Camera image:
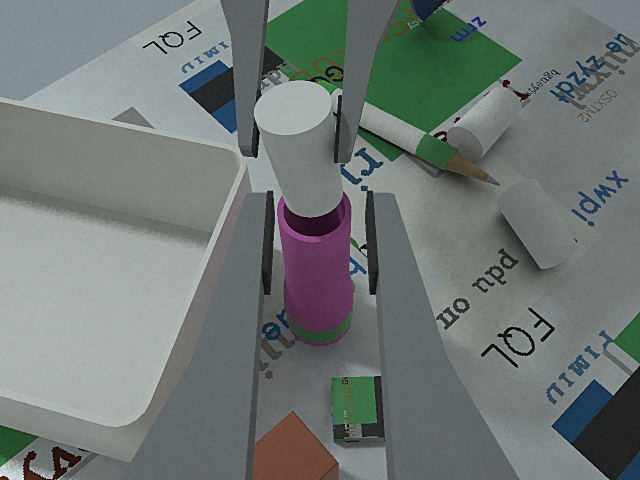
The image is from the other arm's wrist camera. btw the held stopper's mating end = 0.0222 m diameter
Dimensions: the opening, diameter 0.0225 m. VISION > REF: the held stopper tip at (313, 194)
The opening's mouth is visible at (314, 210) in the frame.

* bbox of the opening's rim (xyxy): [283, 184, 345, 236]
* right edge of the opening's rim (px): (345, 208)
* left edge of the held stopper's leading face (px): (284, 197)
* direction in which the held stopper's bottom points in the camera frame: [0.15, 0.59, 0.80]
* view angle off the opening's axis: 33°
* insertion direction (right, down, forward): [0.02, 0.51, 0.86]
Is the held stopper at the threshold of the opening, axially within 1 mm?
no
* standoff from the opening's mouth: 0.0102 m
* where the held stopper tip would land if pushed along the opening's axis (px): (314, 210)
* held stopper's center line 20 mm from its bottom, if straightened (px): (312, 158)
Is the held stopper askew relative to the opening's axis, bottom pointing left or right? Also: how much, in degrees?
7° right
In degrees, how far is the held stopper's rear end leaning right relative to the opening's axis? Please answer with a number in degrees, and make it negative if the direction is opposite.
-7
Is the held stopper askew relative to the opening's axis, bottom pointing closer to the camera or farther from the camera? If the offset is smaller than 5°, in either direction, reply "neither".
closer
